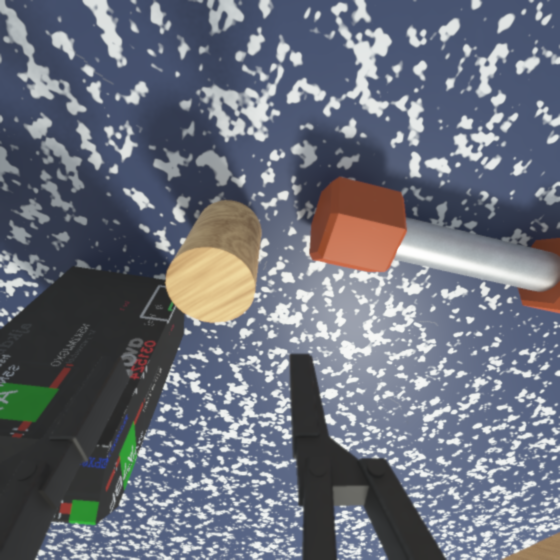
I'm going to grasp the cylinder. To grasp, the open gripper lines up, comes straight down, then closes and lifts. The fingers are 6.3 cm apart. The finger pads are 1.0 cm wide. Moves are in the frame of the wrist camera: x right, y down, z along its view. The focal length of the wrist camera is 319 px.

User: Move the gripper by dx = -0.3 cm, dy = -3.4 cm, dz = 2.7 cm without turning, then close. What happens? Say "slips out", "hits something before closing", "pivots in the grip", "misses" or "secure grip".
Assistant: secure grip
